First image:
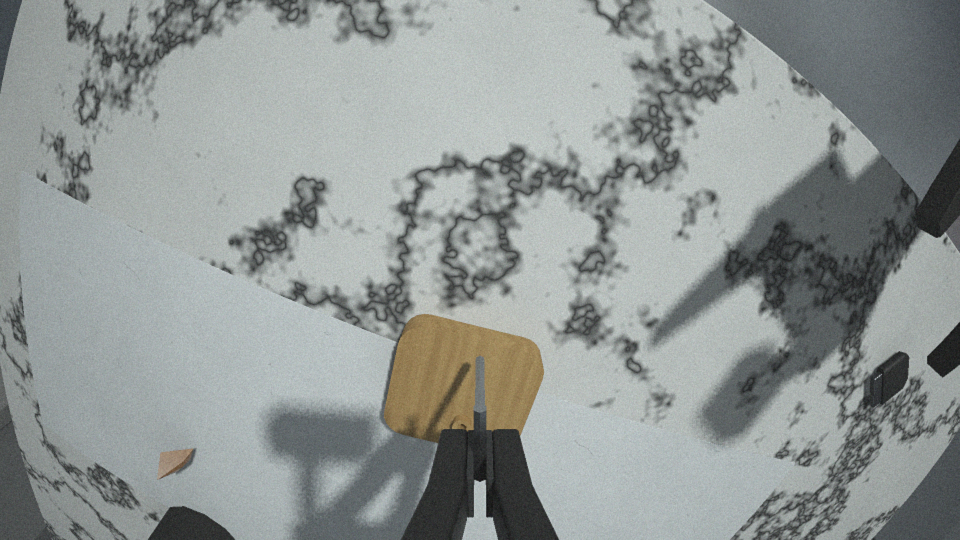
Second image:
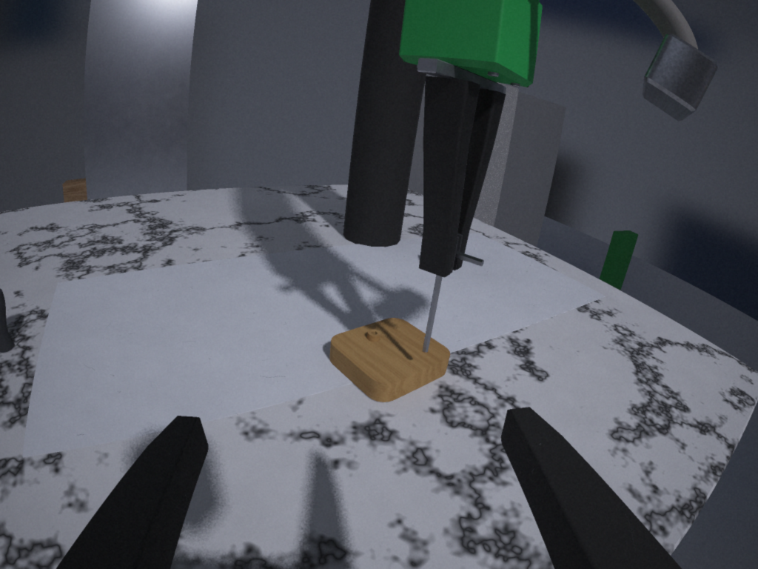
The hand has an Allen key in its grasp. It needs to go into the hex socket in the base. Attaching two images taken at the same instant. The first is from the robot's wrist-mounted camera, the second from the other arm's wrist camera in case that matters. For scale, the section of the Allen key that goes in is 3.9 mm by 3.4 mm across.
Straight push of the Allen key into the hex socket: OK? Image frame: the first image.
No. Twist the Allen key 15 deg clockwise, as seen from its back end. Shift the Allen key 0.61 cm to the left and 4.40 cm further from the camera. Then push it straight in.
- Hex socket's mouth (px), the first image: x=461, y=428
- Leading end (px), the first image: x=480, y=359
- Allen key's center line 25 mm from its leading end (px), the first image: x=480, y=393
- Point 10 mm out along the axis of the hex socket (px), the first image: x=460, y=441
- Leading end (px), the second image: x=424, y=351
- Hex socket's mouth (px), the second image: x=374, y=332
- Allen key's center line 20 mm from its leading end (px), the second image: x=430, y=323
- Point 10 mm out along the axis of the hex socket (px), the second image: x=375, y=320
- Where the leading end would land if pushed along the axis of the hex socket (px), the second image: x=422, y=364
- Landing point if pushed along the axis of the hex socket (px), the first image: x=480, y=347

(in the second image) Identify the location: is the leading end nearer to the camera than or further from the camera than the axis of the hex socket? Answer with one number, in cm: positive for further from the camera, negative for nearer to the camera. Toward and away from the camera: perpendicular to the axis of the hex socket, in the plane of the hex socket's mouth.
-2.82

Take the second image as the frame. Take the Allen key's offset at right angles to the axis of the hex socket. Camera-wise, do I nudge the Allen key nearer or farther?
farther
